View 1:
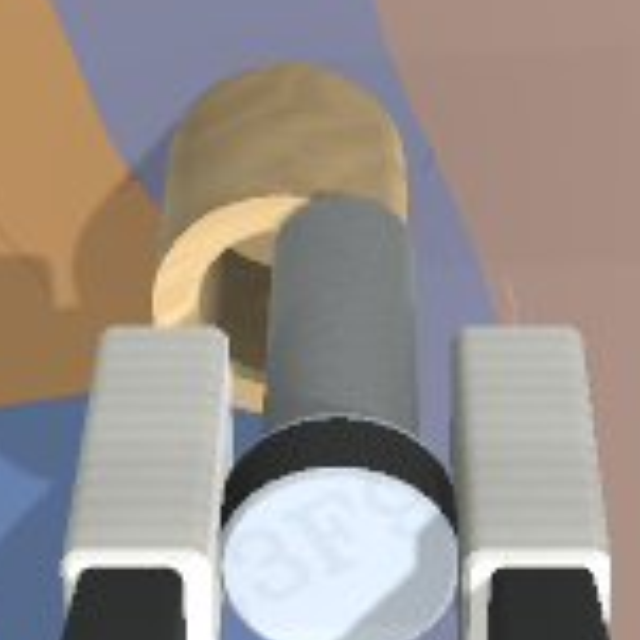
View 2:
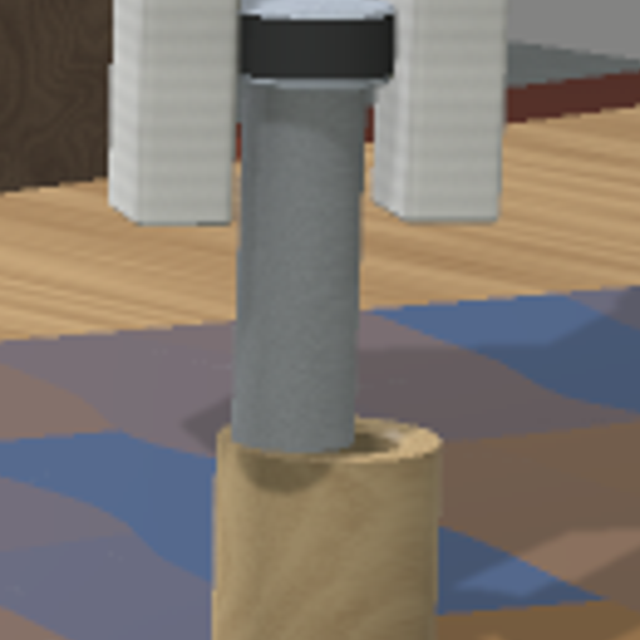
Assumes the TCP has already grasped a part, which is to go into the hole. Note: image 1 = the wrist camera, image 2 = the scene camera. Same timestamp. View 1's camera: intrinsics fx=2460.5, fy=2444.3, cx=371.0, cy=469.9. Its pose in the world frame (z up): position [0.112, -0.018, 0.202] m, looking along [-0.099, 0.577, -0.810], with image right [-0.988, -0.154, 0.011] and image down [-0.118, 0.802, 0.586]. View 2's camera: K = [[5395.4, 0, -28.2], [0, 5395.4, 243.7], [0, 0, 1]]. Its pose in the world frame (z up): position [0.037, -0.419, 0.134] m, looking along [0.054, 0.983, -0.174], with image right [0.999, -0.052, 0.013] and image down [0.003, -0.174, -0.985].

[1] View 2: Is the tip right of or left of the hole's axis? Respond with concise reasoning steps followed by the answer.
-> Tip at [292, 439], hole at [328, 438]
Gap along the axis ≈ 1.3 mm
Pushed straight in, it lands at [292, 452]
Its miss has a component of 35.9 px left
Scale that way ≈ 10.35 px/mm
Offset = 35.9 / 10.35 = 3.5 mm
=> Left
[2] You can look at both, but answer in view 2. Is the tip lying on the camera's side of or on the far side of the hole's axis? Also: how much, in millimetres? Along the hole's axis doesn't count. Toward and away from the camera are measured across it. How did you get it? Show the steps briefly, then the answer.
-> View 2: tip at [292, 439], hole at [328, 438]
View 1: tip at [343, 256], hole at [282, 308]
Let g be the gap along the axis, d the offset away from view 2's camera, and s the offset to the right in view 2
s ≈ -3.5 mm
In view 2 it looks -0.2 mm out along the axis: 0.98 g + 0.21 d = -0.2
In view 1 it looks -4.5 mm out along the axis: 0.53 g + 0.83 d - 0.19 s = -4.5
Solving: g = 1.3 mm, d = -7.1 mm
=> 7.1 mm to the camera's side
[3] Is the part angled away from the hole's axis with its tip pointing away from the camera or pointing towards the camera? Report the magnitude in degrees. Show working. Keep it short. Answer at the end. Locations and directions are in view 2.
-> If it were straight, the part would be seen about 78° from end-on
It's seen about 78° from end-on
Its tail end leans 78 - 78 = 0°
=> 0°
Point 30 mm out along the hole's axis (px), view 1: [274, 520]
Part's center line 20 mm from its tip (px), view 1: [341, 390]
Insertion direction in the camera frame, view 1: [-0.01, -0.59, 0.81]
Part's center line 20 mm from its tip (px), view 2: [299, 234]
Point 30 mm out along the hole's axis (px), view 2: [336, 134]
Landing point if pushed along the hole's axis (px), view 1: [343, 248]
